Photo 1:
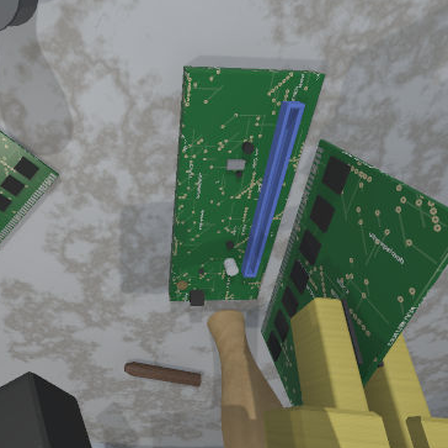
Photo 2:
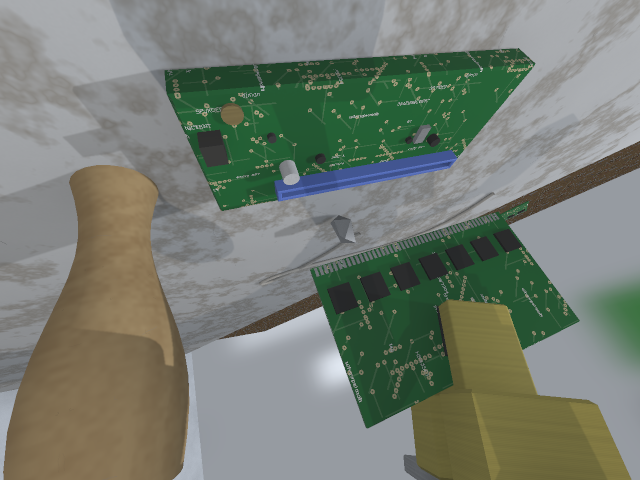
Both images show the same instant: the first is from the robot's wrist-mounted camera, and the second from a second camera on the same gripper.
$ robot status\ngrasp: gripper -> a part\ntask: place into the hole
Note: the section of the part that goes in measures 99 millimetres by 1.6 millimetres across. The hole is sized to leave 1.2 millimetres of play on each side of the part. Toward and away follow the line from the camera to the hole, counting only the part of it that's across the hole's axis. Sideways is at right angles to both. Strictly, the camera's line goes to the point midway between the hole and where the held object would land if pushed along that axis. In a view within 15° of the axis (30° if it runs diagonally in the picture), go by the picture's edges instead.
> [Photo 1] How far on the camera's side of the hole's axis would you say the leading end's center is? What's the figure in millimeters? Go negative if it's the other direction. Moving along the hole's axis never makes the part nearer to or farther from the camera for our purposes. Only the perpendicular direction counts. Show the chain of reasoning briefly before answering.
Photo 1: leading end at x=285, y=254, hole at x=269, y=206
Photo 2: leading end at x=413, y=237, hole at x=373, y=179
Let g be the gap along the axis, d the offset away from photo 1's camera, and s the offset to the right in photo 1
s ≈ -5.9 mm
In photo 1 it looks 20.9 mm out along the axis: 0.61 g + 0.79 d + 0.02 s = 20.9
In photo 2 it looks 31.5 mm out along the axis: 0.86 g + 0.06 d + 0.51 s = 31.5
Solving: g = 40.4 mm, d = -4.6 mm
So: 4.6

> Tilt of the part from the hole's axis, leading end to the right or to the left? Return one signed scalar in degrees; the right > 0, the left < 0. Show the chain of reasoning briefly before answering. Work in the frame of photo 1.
Leading end at x=285, y=254
50 mm back along its center line: x=357, y=359
If it were straight, that would be at x=354, y=362
The difference has a component of 4.7 px to the right
At about 3.63 px/mm, that's 4.7 / 3.63 = 1.3 mm
Its rear end leans asin(1.3 / 50) = 1° that way, so its leading end points to the left
So: -1

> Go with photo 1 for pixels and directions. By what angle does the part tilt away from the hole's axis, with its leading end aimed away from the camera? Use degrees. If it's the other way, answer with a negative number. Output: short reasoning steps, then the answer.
If it were straight, the part would be seen about 46° from end-on
It's seen about 45° from end-on
Its rear end leans 46 - 45 = 1° nearer to the camera, so its leading end points further from the camera
So: 1
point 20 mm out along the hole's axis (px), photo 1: x=284, y=227
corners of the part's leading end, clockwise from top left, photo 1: x=317, y=146, x=321, y=146, x=264, y=327, x=261, y=327
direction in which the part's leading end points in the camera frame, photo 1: [-0.07, -0.52, 0.85]
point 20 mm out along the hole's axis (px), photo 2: x=389, y=209
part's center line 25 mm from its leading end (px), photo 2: x=443, y=289
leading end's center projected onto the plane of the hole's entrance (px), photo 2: x=378, y=169
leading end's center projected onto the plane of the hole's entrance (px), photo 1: x=255, y=206
